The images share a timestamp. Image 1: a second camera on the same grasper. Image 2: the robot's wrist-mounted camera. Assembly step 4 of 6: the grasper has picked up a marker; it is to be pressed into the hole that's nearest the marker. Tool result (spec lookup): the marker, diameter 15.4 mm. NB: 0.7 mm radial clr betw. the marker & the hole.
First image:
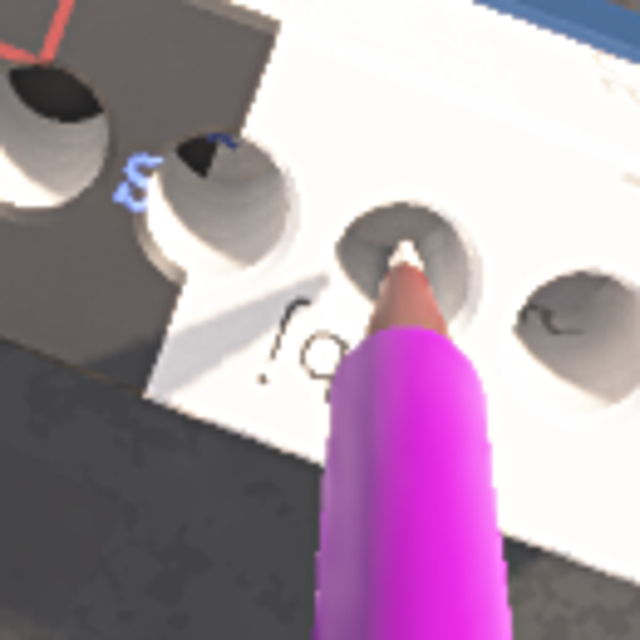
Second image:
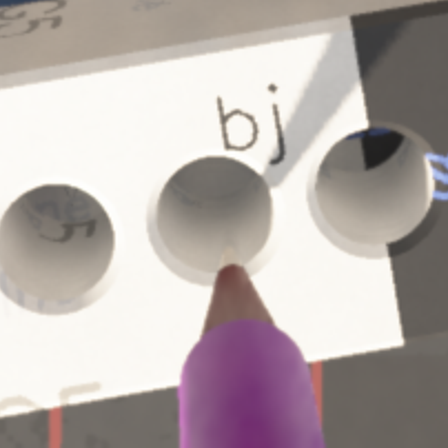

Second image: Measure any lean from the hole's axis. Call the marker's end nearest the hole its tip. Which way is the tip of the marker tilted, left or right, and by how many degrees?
Left, 1.8 degrees

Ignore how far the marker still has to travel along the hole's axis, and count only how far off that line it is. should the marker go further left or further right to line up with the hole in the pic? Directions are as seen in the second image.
further left

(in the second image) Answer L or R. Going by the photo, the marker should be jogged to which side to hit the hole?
L

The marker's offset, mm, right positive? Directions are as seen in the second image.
2 mm

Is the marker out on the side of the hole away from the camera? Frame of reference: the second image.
Yes
